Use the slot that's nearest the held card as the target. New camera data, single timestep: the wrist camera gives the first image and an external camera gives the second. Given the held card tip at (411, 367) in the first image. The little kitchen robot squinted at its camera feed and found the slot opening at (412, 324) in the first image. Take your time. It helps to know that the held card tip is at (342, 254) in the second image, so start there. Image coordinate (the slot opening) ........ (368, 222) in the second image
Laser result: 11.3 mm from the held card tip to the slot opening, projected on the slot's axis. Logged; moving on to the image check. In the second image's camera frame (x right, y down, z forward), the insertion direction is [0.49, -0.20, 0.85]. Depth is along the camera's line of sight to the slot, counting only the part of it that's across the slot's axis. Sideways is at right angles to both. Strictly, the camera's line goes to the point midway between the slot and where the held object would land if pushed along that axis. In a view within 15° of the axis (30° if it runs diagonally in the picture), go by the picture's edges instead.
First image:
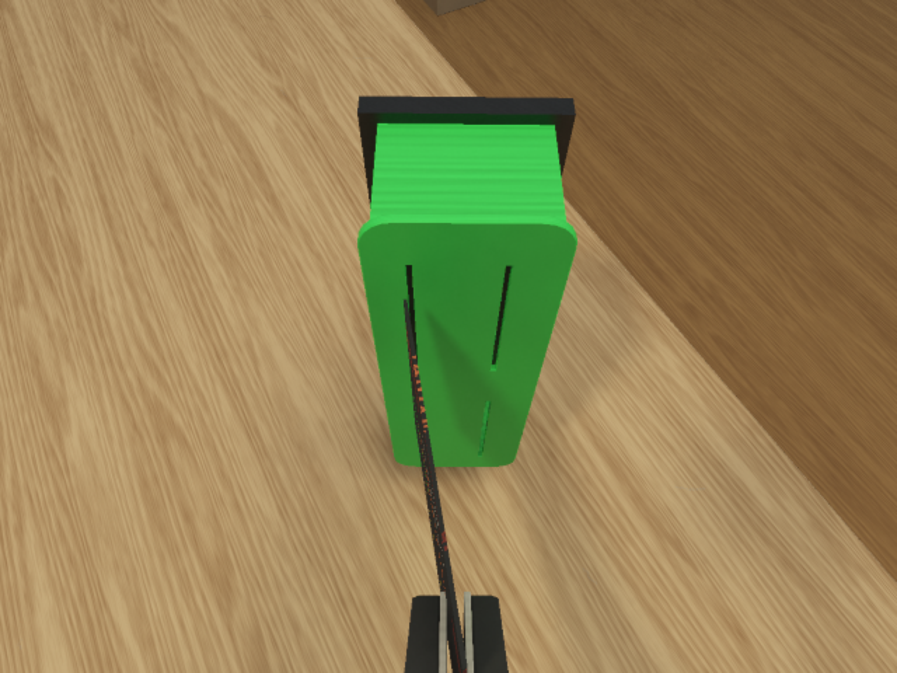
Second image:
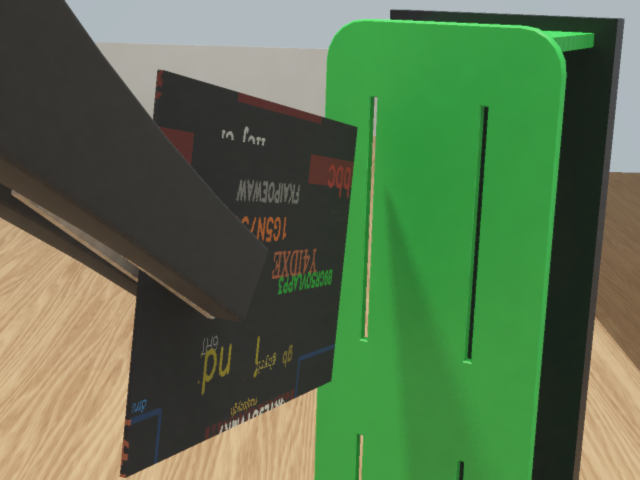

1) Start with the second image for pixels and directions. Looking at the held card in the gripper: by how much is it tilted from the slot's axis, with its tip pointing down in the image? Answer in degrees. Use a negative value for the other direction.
6
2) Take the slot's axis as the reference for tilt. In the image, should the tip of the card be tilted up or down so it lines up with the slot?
up
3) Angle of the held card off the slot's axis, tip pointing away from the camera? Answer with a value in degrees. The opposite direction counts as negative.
14
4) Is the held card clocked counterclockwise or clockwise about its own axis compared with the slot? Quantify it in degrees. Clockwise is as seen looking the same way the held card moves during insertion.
counterclockwise, 1°
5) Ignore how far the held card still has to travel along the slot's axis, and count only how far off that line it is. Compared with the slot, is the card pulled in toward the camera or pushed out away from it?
Pushed out
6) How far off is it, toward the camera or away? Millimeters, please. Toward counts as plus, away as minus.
-2.6 mm
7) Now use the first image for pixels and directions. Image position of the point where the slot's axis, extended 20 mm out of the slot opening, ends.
(410, 388)
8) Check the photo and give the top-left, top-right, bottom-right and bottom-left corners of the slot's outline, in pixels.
(405, 267), (411, 267), (418, 368), (413, 368)
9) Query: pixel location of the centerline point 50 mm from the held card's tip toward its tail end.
(437, 534)
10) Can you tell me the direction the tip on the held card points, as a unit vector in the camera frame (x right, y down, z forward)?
[-0.16, -0.73, 0.67]
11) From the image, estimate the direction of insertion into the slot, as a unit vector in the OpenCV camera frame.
[0.00, -0.86, 0.51]
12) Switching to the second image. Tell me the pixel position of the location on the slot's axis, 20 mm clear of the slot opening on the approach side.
(324, 240)
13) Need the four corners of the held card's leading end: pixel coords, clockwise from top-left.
(353, 133), (357, 133), (332, 374), (328, 374)
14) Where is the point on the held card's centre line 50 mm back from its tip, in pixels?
(249, 264)
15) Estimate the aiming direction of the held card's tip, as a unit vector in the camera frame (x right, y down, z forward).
[0.33, -0.02, 0.94]
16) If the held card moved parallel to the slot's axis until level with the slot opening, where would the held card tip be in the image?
(366, 243)
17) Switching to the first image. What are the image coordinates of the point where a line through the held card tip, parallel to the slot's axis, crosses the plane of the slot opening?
(412, 333)
